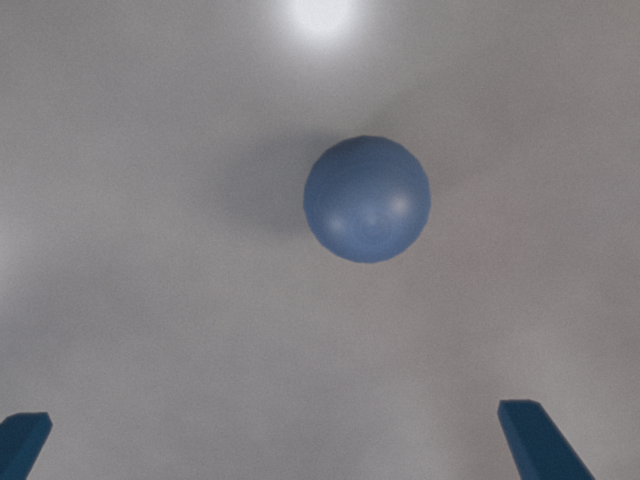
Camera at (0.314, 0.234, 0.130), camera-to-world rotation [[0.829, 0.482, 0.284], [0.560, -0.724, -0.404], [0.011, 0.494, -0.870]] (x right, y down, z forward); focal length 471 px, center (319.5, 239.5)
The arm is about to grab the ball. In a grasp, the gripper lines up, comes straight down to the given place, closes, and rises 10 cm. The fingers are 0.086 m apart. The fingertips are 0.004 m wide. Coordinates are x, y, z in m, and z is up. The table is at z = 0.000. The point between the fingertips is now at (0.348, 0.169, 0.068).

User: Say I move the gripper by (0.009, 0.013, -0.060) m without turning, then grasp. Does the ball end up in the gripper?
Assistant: No

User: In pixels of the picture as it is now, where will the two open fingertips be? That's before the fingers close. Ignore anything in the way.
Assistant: (192, 238) and (481, 230)

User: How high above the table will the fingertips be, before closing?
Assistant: 0.008 m

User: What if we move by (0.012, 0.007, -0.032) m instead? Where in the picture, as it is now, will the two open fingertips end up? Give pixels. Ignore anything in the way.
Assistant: (167, 314) and (509, 305)
